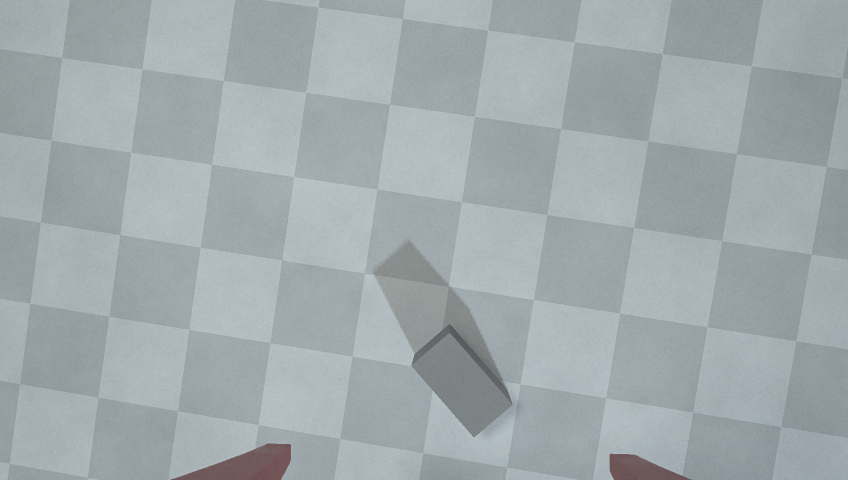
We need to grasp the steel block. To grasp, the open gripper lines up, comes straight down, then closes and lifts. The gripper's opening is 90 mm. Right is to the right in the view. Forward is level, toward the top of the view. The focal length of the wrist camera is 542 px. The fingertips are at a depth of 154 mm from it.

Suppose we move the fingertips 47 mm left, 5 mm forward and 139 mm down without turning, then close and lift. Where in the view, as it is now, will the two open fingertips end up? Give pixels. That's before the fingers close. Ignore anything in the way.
(279, 335) and (444, 339)

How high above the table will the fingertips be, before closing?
13 mm

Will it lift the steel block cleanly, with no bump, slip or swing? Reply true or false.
false
